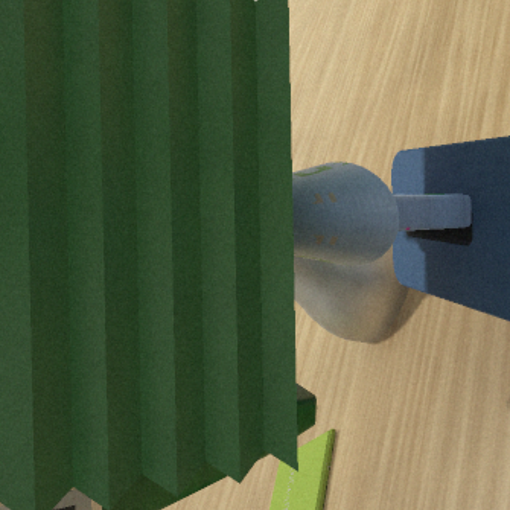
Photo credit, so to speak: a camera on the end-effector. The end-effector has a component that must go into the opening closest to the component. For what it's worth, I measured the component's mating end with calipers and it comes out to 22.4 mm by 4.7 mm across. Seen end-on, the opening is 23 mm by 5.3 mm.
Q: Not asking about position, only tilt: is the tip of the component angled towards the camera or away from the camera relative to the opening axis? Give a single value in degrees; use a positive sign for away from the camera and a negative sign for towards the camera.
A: +2
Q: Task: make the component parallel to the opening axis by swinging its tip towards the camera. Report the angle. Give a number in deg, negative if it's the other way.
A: +2
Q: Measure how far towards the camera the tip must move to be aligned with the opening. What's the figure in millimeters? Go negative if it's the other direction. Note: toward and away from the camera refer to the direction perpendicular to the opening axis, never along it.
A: -1.9
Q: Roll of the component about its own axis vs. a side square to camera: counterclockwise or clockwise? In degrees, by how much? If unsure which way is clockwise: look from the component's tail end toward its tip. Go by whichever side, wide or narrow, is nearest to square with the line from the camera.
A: Clockwise, 3°
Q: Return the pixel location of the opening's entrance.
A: (435, 221)
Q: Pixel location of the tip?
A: (435, 208)
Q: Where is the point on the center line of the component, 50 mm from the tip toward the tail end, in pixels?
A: (73, 222)
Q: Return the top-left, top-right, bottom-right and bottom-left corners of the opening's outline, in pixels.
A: (405, 202), (470, 205), (471, 243), (406, 233)
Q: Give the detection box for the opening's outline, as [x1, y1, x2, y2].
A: [405, 202, 471, 243]
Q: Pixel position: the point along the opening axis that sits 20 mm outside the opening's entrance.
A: (311, 226)
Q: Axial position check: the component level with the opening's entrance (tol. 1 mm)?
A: Yes
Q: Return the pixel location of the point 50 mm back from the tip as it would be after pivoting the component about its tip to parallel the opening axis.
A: (73, 222)
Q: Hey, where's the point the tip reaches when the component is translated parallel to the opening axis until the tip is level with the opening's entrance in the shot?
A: (439, 208)
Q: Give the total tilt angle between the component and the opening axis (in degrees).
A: 2°
